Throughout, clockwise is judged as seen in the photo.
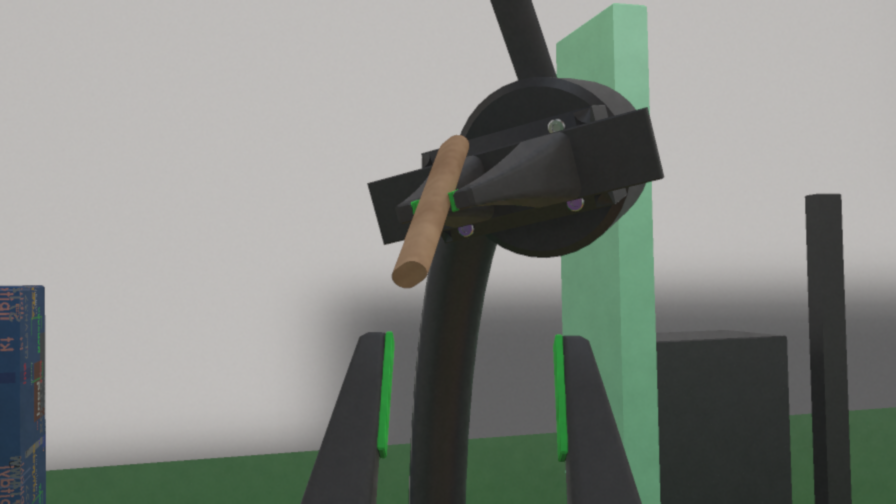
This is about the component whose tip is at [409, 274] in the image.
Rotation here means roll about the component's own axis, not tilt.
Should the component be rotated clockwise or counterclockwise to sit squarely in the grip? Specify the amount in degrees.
23° clockwise
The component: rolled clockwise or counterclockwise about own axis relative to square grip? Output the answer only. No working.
counterclockwise
